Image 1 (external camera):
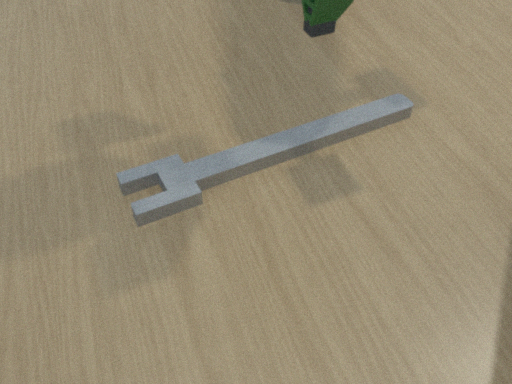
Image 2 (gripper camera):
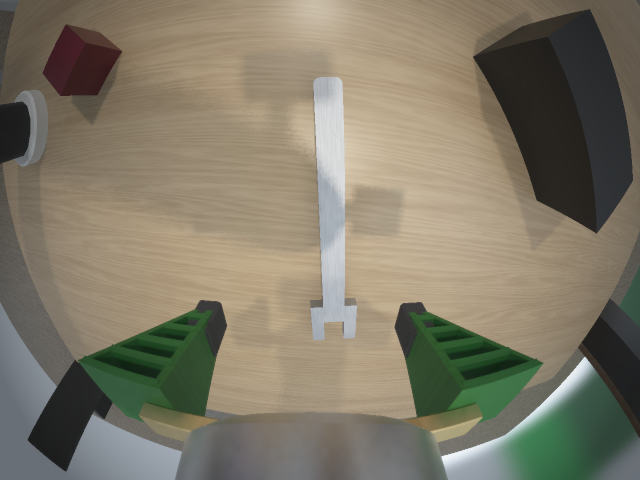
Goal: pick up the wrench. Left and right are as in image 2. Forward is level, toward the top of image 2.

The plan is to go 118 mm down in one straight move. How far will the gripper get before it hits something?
About 109 mm
